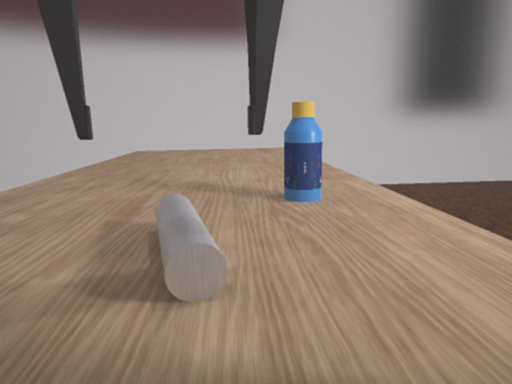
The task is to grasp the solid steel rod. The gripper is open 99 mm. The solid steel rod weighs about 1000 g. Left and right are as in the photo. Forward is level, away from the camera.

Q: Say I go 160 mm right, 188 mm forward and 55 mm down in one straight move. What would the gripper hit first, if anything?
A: Nothing
